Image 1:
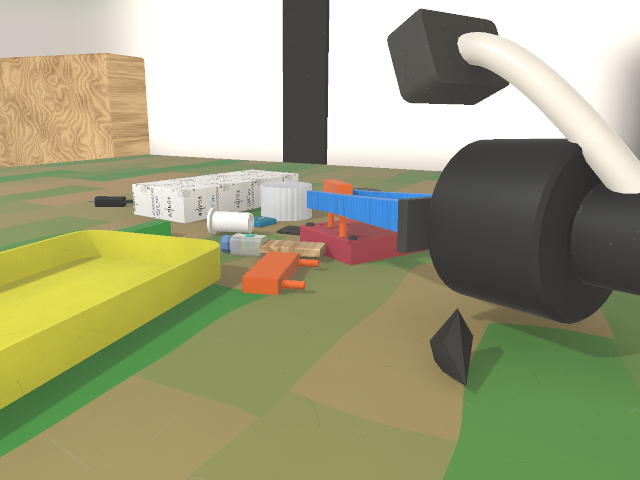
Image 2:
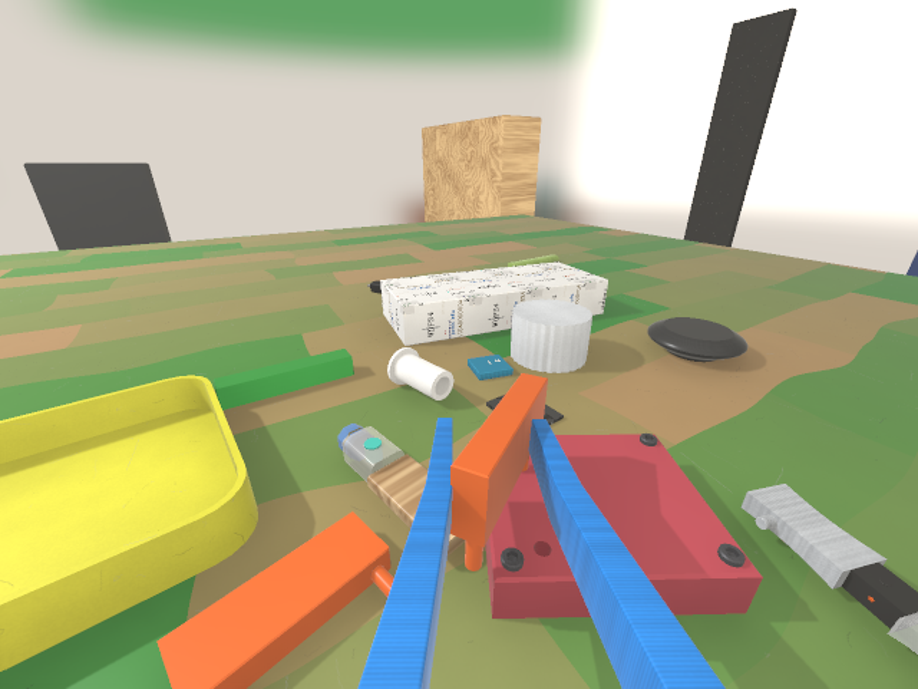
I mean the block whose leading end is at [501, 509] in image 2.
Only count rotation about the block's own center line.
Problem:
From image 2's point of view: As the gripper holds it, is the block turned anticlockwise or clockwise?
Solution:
clockwise
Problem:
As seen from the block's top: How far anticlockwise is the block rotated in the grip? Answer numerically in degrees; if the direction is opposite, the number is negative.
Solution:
-26
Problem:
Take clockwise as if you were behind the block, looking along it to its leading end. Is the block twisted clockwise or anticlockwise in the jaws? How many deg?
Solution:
26 deg clockwise
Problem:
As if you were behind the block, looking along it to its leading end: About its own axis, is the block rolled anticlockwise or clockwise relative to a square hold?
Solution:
clockwise
